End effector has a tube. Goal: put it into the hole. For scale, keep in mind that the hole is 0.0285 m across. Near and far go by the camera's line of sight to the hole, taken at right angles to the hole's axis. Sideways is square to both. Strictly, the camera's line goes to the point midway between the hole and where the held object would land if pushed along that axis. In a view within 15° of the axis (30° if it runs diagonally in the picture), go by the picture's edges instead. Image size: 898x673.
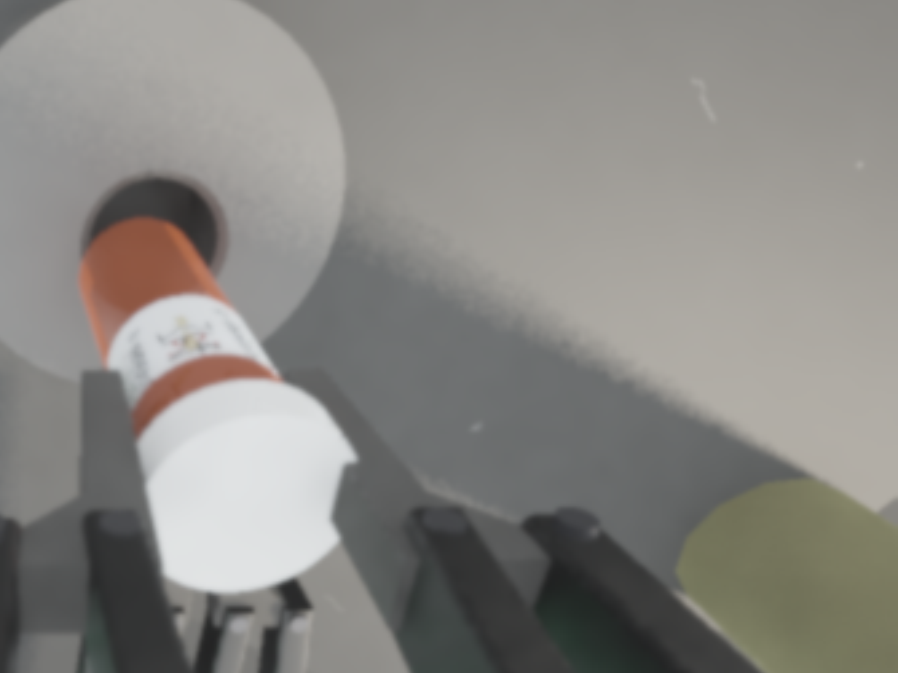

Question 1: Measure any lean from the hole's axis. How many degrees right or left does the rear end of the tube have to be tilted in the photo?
3° left.
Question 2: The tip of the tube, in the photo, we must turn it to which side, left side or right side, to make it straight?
right
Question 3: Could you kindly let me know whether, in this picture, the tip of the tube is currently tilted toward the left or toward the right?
The tip is tilted toward the left.
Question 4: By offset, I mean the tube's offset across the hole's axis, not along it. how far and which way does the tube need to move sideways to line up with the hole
5.8 mm right
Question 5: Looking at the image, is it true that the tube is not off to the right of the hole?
Yes
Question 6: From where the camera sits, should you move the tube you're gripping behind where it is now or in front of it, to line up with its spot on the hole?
In front
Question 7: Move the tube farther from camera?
No
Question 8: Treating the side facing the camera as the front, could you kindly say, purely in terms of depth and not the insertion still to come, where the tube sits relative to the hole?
Behind it
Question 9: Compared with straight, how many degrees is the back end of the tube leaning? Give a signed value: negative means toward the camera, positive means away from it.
+5°
